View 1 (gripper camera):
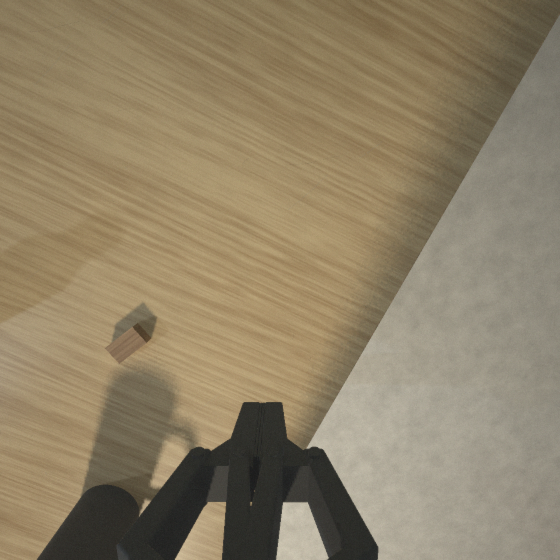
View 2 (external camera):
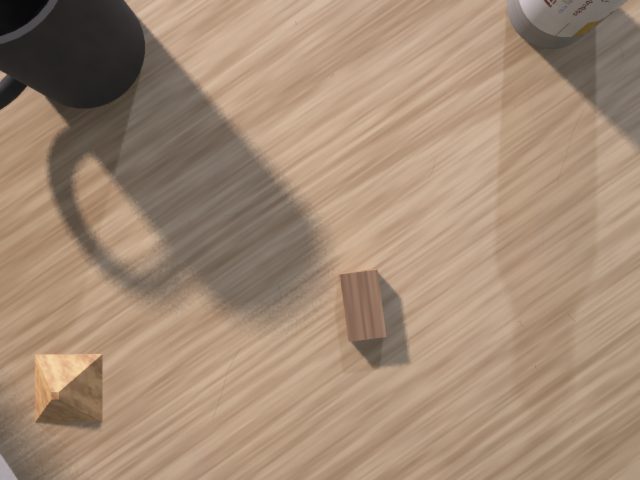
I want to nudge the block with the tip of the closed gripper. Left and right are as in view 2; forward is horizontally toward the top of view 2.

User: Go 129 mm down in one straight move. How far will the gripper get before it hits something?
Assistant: All the way
